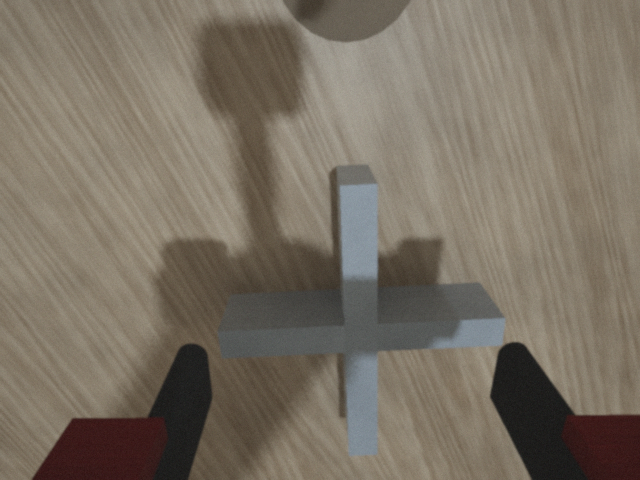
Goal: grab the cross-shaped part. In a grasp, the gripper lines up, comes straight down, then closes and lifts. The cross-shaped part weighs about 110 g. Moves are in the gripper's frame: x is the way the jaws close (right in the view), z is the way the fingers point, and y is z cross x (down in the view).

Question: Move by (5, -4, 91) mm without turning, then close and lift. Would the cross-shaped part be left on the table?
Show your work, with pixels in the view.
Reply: Open fingertips: (264, 236) and (433, 235)
Their height above the table: 9 mm
Way in: clear.
The fingers overlap it by 24 mm from their tips.
Width at the pads: 15 mm
Once gripped, the pads press on it head-on.
Weight: about 110 g
Center of mass: (357, 318), 41 mm horizontally from the middle of where it's gripped
The pads can hold that.
Answer: No
